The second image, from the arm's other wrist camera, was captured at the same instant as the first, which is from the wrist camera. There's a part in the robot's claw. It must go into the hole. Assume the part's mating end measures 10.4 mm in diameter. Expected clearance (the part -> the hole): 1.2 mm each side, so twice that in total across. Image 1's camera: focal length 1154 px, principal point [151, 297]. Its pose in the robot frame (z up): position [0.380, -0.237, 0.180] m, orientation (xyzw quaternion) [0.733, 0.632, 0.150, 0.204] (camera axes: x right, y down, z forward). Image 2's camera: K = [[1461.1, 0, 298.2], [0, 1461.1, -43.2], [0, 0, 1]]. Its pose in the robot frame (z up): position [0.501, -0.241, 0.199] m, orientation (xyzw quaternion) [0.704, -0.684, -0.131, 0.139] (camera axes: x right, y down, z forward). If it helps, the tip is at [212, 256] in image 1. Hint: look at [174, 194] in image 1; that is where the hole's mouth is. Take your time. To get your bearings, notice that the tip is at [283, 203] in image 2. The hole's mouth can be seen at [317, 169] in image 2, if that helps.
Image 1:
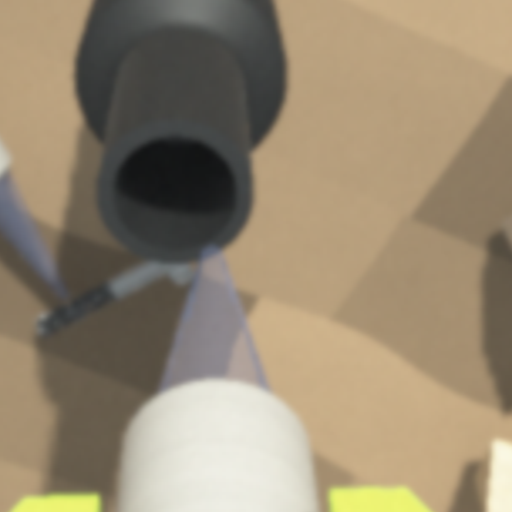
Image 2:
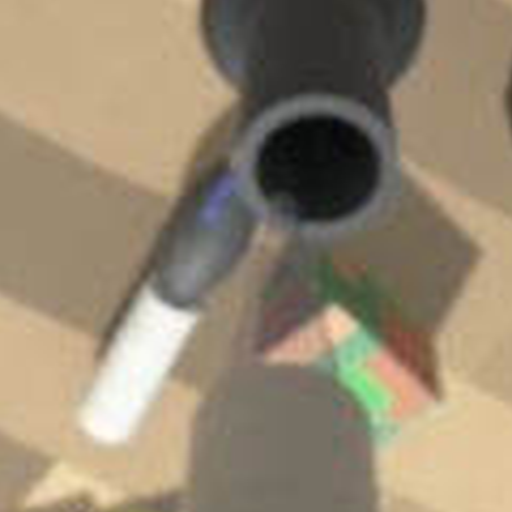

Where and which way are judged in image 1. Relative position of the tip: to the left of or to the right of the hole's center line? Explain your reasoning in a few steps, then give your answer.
Tip at [212, 256], hole at [174, 194]
Gap along the axis ≈ 10.4 mm
Pushed straight in, it lands at [211, 210]
Its miss has a component of 36.7 px to the right
Scale that way ≈ 9.73 px/mm
Offset = 36.7 / 9.73 = 3.8 mm
Answer: right
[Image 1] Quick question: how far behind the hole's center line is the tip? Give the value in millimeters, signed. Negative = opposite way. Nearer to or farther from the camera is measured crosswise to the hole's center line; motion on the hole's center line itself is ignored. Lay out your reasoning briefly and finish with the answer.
Image 1: tip at [212, 256], hole at [174, 194]
Image 2: tip at [283, 203], hole at [317, 169]
Let g be the gap along the axis, d the offset away from image 1's camera, and s the offset to the right in image 1
s ≈ 3.8 mm
In image 1 it looks 5.7 mm out along the axis: 0.41 g + 0.91 d - 0.04 s = 5.7
In image 2 it looks 3.0 mm out along the axis: 0.51 g - 0.84 d - 0.19 s = 3.0
Solving: g = 10.3 mm, d = 1.8 mm
Answer: +1.8
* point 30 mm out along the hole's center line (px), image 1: [167, 347]
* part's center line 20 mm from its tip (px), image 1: [214, 369]
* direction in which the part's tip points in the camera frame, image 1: [0.04, -0.49, 0.87]
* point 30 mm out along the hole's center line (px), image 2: [324, 359]
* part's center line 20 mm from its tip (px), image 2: [282, 337]
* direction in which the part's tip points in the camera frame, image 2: [-0.01, -0.38, 0.93]
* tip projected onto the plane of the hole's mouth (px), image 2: [283, 148]
